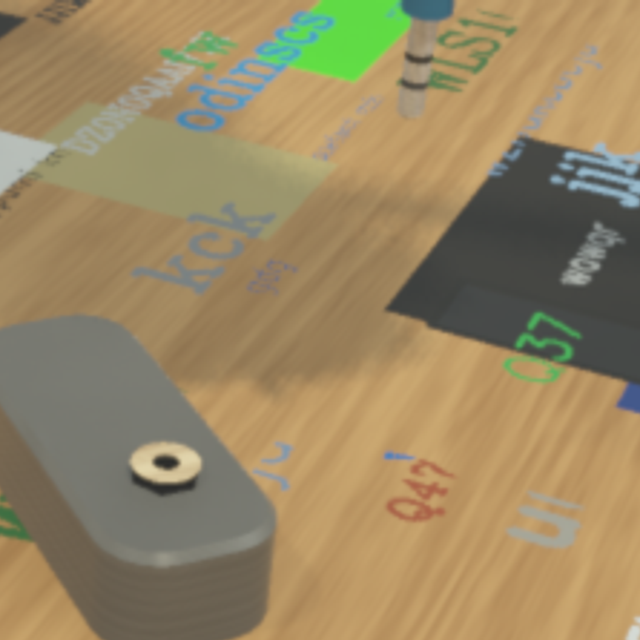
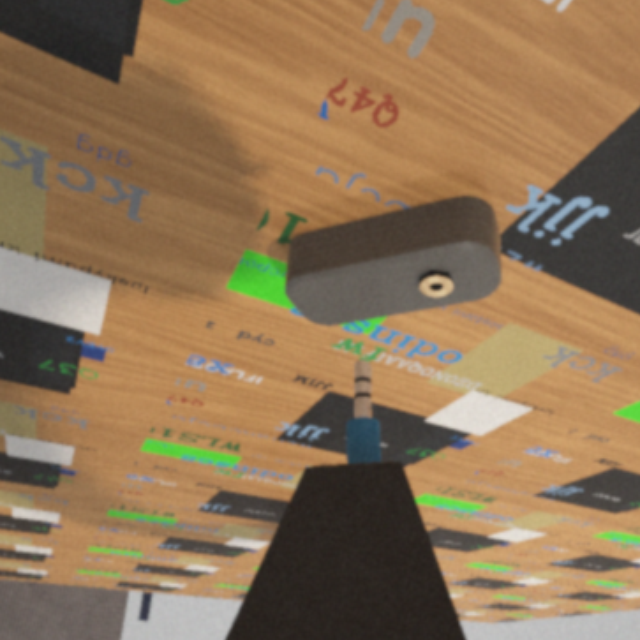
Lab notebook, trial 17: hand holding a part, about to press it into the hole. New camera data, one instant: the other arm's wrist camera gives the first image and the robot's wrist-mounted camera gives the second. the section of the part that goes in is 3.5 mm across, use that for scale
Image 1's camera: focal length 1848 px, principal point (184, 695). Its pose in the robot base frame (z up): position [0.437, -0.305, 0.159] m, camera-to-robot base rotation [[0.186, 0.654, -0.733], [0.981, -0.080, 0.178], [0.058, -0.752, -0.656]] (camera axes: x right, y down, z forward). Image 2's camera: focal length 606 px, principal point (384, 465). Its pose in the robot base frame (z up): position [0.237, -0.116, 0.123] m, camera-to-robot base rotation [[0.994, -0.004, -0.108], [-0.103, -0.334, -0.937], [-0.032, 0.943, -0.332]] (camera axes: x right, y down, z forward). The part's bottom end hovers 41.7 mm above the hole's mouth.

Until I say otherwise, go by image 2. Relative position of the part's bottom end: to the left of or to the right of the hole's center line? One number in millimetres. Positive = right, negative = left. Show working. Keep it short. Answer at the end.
Tip at (362, 362), hole at (436, 286)
Gap along the axis ≈ 41.7 mm
Pushed straight in, it lands at (370, 203)
Its miss has a component of 67.7 px left
Scale that way ≈ 3.9 px/mm
Offset = 67.7 / 3.9 = 17.4 mm
=> -17.4

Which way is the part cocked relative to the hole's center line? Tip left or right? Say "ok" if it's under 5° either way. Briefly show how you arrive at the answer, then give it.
Tip at (362, 362)
20 mm back along its center line: (363, 451)
If it were straight, that would be at (357, 451)
The difference has a component of 5.8 px right
At about 5.02 px/mm, that's 5.8 / 5.02 = 1.2 mm
Its tail end leans asin(1.2 / 20) = 3° that way, so its tip points left
=> ok

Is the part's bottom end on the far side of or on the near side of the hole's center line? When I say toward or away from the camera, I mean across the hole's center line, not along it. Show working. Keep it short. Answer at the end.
Image 2: tip at (362, 362), hole at (436, 286)
Image 1: tip at (409, 114), hole at (166, 462)
Let g be the gap along the axis, d the offset away from image 2's camera, and s the offset to the right in image 2
s ≈ -17.4 mm
In image 2 it looks 15.0 mm out along the axis: 0.81 g + 0.58 d + 0.04 s = 15.0
In image 1 it looks 28.6 mm across the axis (right is positive): -0.99 d + 0.13 s = 28.6
Solving: g = 41.7 mm, d = -31.2 mm
=> near side
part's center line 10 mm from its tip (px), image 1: (421, 40)
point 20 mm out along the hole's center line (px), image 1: (174, 332)
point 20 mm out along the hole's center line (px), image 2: (436, 349)
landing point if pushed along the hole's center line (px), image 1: (369, 392)

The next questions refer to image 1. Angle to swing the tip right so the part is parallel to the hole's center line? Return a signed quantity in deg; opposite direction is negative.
1

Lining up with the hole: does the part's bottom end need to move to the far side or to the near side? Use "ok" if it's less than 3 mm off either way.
near side

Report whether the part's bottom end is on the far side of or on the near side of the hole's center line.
far side
